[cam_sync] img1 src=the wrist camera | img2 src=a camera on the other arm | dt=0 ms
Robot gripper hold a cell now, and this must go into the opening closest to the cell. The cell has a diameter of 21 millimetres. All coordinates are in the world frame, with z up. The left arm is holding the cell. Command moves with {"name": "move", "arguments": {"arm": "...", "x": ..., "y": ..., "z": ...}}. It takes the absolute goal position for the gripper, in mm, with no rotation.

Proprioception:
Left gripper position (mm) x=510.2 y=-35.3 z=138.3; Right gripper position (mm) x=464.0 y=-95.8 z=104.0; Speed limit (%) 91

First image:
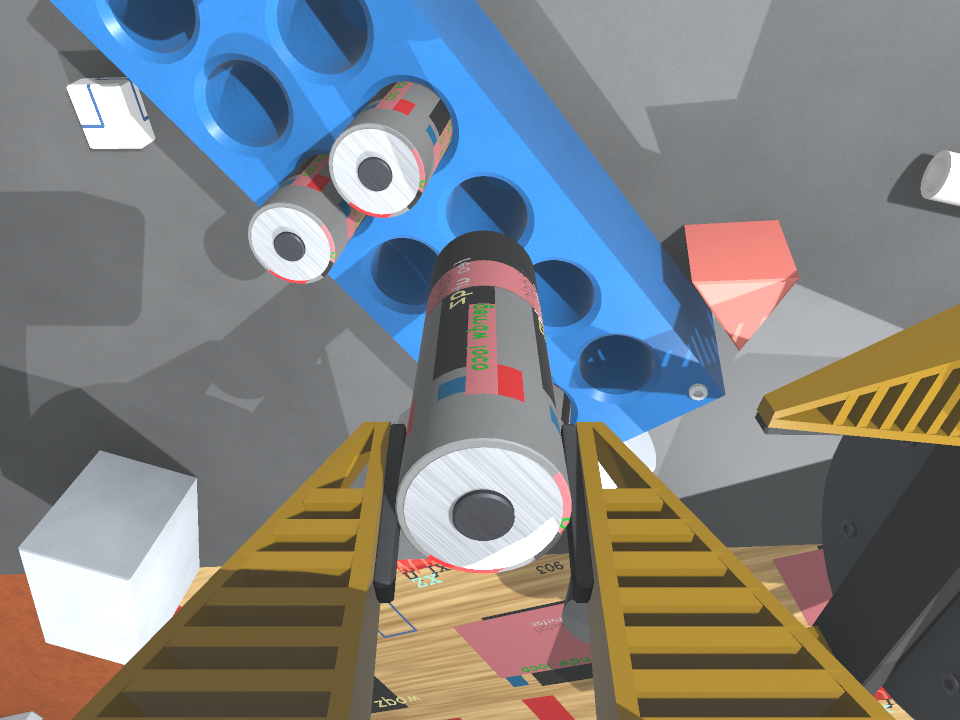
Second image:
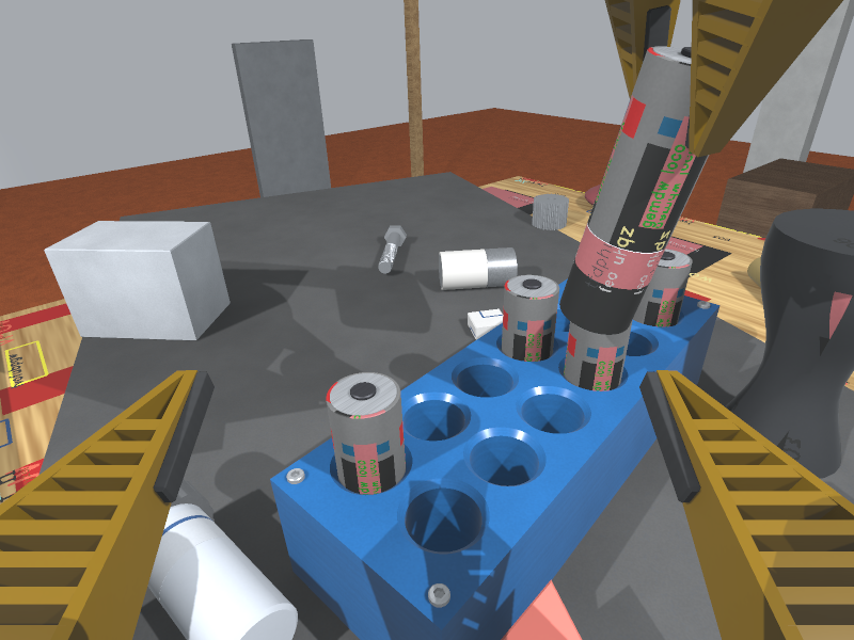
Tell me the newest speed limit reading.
91%

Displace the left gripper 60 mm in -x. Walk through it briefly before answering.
Now at x=510.2 y=-35.3 z=138.3
Move by x=-60.0 y=0.0 z=0.0
x: 510.2 - 60.0 = 450.2
y: -35.3 + 0.0 = -35.3
z: 138.3 + 0.0 = 138.3
Answer: {"name": "move", "arguments": {"arm": "left", "x": 450.2, "y": -35.3, "z": 138.3}}

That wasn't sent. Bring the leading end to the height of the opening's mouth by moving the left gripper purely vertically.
{"name": "move", "arguments": {"arm": "left", "x": 510.2, "y": -35.3, "z": 97.7}}
